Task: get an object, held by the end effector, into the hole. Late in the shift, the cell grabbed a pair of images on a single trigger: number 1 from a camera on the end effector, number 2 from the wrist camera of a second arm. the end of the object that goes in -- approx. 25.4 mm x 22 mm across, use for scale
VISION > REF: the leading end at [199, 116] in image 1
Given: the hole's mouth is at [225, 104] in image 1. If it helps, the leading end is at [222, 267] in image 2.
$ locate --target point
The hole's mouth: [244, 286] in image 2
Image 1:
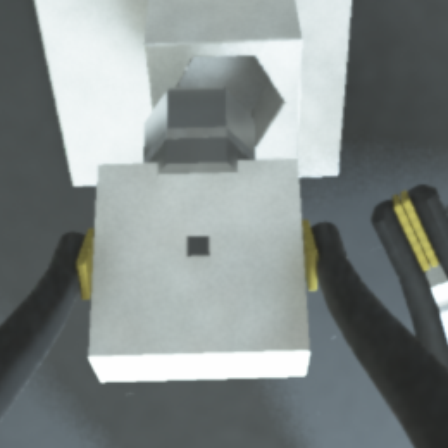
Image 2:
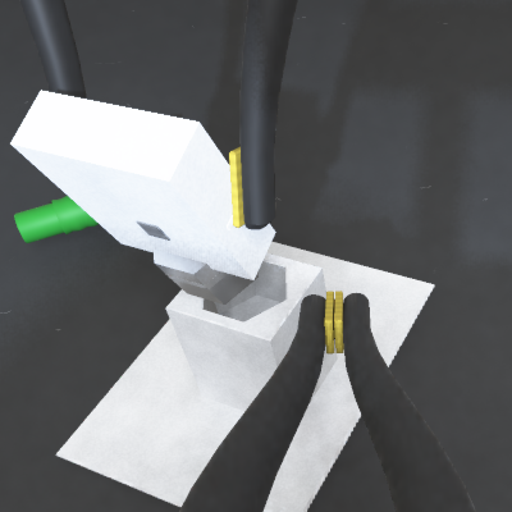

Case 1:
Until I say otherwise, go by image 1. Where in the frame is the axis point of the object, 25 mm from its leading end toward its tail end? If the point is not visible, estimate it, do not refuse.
[199, 211]

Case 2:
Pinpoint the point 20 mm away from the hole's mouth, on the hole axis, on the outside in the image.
[227, 153]

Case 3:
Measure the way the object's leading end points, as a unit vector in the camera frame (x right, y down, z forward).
[-0.03, -0.93, 0.38]

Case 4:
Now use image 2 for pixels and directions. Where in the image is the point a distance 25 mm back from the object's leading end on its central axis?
[182, 222]

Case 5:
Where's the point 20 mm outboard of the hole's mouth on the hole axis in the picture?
[229, 233]

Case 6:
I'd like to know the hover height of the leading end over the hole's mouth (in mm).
5

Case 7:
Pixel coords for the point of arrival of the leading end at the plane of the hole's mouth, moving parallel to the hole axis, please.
[227, 281]

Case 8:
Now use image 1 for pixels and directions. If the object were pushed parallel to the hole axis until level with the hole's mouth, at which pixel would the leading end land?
[199, 104]

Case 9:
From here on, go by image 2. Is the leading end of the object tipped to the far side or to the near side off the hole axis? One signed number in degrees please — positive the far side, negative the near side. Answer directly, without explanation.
15

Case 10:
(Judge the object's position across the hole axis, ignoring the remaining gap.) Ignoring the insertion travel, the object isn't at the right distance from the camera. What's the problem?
It's too far from the camera.

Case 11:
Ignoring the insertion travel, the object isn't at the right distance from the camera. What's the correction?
Bring it closer to the camera.

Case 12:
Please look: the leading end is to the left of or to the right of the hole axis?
left

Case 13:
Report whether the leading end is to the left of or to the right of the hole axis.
left

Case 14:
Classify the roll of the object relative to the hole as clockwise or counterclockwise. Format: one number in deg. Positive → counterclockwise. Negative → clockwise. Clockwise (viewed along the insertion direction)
0
